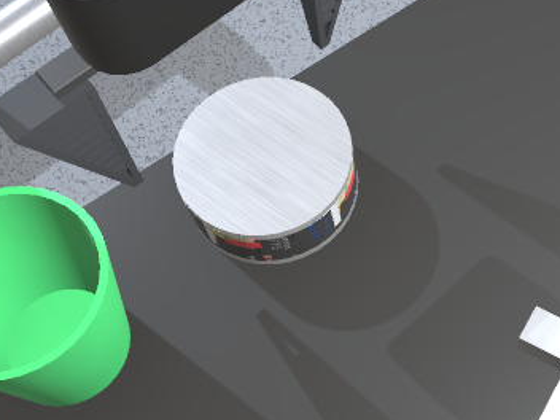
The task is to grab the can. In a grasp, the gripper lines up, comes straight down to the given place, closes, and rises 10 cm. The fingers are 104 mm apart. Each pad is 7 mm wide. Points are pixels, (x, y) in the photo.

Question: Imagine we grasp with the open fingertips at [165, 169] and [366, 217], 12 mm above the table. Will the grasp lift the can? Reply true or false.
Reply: true
